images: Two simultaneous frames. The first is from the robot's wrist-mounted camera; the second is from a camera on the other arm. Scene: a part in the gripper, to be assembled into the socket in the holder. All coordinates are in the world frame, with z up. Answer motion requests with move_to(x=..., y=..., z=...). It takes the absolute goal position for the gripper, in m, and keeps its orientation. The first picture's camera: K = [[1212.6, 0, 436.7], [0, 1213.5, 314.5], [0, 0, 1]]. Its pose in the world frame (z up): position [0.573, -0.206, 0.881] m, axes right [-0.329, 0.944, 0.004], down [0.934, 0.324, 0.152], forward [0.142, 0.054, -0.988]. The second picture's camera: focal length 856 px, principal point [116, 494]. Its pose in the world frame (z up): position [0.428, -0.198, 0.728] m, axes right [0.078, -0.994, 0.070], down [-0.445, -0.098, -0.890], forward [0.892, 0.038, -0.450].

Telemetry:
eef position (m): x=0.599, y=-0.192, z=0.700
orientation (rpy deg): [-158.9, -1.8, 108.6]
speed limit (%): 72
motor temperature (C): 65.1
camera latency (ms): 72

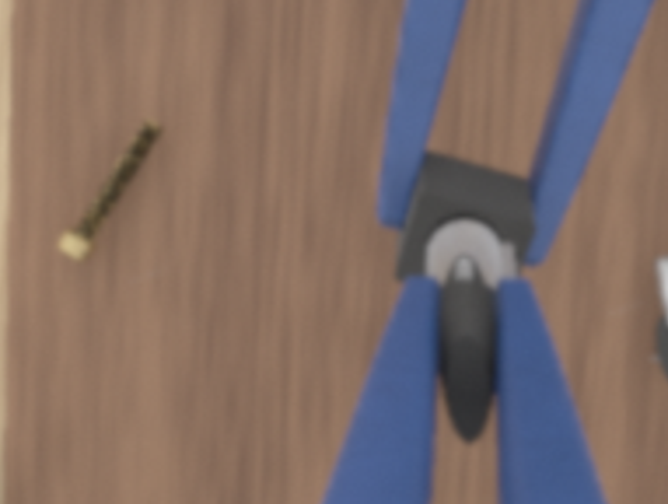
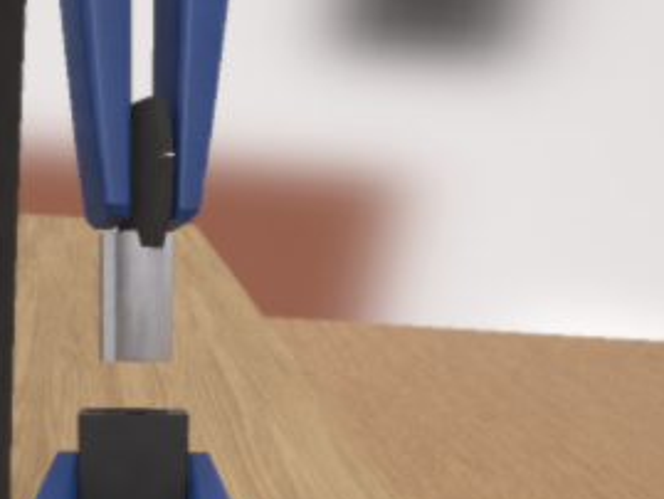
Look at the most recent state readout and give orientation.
[-158.9, -1.8, 108.6]

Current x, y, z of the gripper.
x=0.599, y=-0.192, z=0.700
